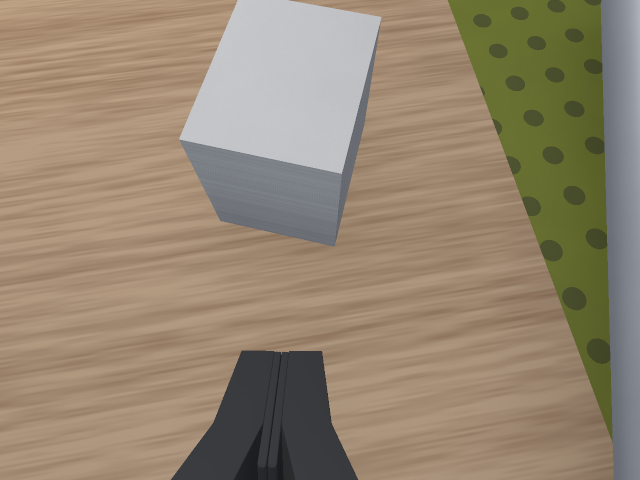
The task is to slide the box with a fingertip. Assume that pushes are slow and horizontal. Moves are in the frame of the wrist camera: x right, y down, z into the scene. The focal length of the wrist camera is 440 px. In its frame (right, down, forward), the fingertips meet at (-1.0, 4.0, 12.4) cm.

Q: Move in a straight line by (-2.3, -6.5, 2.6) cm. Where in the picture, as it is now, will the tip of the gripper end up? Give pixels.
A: (222, 164)

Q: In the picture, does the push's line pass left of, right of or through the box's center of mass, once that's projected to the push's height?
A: Left of it

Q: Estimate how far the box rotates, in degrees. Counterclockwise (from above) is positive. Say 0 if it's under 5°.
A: -16

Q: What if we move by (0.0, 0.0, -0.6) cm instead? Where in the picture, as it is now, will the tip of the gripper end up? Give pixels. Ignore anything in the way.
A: (280, 387)
